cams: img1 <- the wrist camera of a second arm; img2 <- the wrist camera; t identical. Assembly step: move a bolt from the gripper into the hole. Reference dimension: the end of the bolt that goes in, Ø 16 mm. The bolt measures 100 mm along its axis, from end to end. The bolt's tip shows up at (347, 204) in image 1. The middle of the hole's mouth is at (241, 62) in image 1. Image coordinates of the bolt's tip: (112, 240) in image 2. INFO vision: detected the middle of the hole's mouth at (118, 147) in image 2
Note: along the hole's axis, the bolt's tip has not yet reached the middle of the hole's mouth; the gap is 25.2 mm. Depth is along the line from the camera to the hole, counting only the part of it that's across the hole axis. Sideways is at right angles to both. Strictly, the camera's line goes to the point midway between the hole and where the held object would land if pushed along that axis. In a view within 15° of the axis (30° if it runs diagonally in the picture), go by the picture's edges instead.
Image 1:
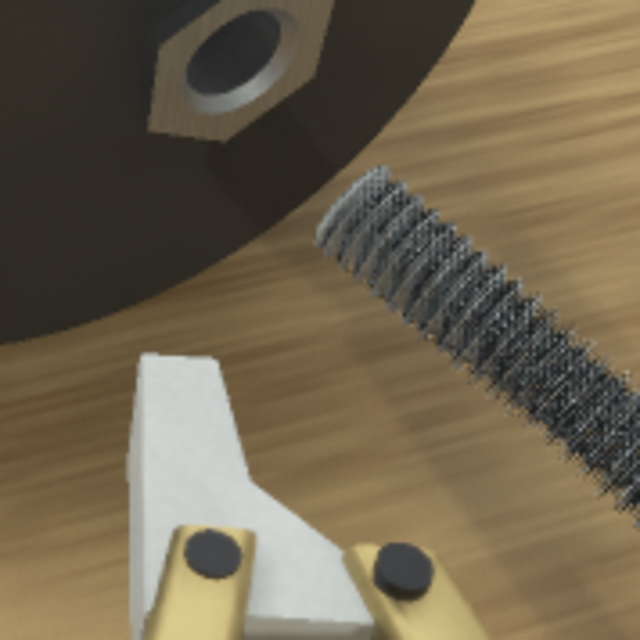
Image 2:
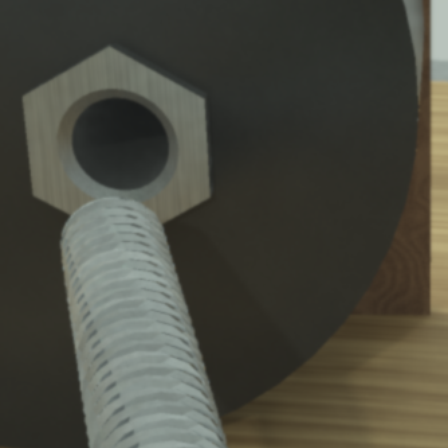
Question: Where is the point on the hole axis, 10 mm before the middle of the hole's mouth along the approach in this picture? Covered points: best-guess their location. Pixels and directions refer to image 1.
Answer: (276, 105)
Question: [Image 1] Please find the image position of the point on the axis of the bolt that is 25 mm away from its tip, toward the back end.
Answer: (485, 322)
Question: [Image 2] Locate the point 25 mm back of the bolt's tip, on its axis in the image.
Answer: (129, 317)
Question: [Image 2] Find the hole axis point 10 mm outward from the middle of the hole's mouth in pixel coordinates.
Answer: (104, 164)
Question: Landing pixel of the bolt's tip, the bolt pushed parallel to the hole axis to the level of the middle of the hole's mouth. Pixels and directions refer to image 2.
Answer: (145, 192)
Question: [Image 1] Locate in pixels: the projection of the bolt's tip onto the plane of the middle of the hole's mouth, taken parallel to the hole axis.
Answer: (255, 92)
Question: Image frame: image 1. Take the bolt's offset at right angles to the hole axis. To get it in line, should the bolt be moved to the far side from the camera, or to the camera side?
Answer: To the camera side, 8.8 mm.
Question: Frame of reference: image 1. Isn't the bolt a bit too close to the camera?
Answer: No
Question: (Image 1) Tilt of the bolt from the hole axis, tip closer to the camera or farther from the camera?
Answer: closer
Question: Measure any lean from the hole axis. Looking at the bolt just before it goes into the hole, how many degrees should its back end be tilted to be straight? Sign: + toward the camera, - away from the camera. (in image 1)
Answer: +16°
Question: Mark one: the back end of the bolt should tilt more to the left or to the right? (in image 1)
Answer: left
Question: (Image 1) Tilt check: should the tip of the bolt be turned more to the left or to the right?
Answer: right
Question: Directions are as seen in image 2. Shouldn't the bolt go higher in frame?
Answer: Yes
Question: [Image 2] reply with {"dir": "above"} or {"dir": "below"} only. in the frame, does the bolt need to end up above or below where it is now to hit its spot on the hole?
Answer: {"dir": "above"}
